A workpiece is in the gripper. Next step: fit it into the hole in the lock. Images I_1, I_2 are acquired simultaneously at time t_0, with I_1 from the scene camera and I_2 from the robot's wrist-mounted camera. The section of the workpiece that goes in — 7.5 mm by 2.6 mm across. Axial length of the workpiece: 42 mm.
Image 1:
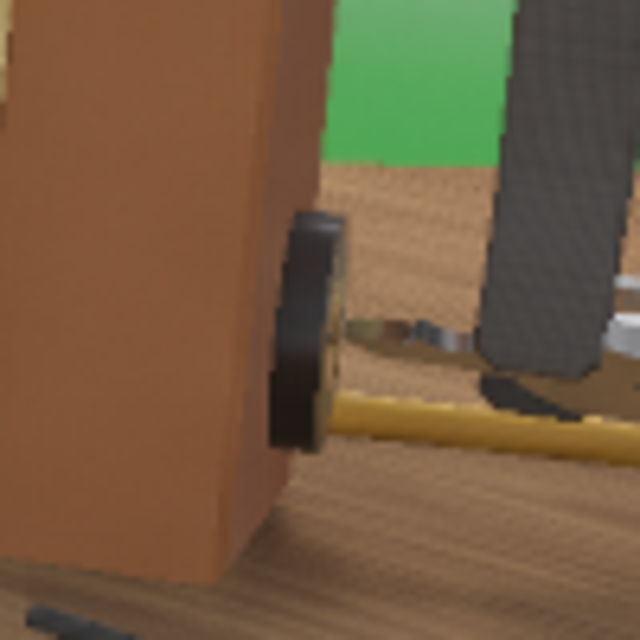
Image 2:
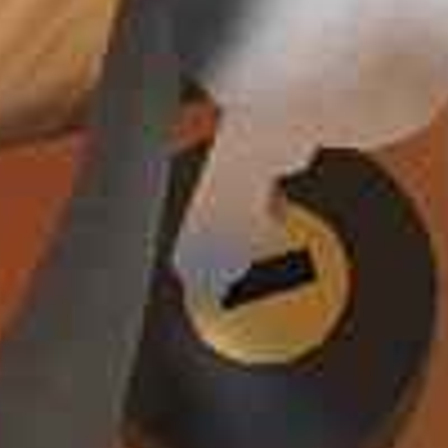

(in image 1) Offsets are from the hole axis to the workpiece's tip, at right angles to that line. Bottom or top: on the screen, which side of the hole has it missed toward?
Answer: top

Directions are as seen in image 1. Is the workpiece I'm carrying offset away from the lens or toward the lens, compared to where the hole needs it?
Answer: It's offset away from the lens.

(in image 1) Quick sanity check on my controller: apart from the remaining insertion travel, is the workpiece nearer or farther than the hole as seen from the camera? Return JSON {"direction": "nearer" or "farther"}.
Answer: {"direction": "farther"}

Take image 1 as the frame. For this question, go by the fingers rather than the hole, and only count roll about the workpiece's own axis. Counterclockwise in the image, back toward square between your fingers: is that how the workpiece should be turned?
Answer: Yes

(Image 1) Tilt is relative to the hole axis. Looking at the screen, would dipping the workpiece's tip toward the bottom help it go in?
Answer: Yes

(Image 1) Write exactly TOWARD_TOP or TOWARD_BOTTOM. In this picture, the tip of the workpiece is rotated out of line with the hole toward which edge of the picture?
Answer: TOWARD_TOP

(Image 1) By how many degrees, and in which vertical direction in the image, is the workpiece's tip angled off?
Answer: 2° up

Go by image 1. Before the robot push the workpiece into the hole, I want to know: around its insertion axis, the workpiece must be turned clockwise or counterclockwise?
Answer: Counterclockwise

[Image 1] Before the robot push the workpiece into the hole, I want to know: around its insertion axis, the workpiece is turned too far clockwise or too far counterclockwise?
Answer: Too far clockwise

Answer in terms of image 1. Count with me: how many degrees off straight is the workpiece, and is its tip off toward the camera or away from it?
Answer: 16 degrees, away from the camera.

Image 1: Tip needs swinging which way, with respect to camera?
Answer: Toward the camera.

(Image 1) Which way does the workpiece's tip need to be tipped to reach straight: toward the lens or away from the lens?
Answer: Toward the lens, by 16°.
